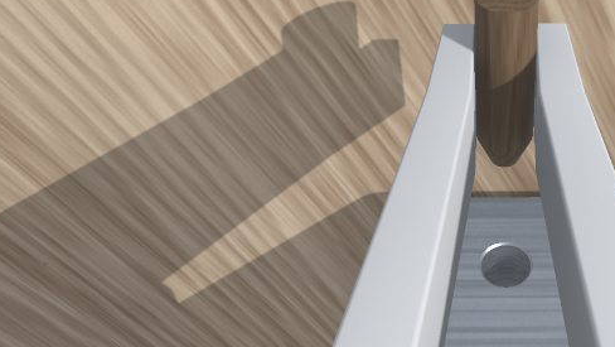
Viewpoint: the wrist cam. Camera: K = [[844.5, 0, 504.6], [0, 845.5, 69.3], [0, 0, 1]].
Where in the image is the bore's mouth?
[505, 264]
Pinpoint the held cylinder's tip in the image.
[504, 156]
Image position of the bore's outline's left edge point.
[481, 264]
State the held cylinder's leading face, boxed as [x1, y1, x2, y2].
[489, 146, 518, 167]
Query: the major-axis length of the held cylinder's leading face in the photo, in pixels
29 px
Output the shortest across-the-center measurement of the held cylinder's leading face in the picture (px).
20 px
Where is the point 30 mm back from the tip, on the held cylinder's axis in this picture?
[506, 29]
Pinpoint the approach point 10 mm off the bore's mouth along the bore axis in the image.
[505, 236]
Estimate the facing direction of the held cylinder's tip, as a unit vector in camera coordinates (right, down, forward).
[-0.01, 0.77, 0.64]
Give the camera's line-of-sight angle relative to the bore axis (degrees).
35 degrees
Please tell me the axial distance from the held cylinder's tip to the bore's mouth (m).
0.0387 m
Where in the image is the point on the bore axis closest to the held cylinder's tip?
[505, 144]
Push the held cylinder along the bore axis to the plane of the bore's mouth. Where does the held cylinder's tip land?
[505, 276]
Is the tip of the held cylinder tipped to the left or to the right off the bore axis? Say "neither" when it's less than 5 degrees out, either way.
neither
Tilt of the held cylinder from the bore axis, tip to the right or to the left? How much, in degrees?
Left, 1 degree
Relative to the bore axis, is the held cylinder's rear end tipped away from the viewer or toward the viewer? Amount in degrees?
Away, 2 degrees
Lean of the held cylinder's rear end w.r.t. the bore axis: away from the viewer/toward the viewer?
Away
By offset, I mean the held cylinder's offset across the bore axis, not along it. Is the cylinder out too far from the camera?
No
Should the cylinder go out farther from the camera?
Yes
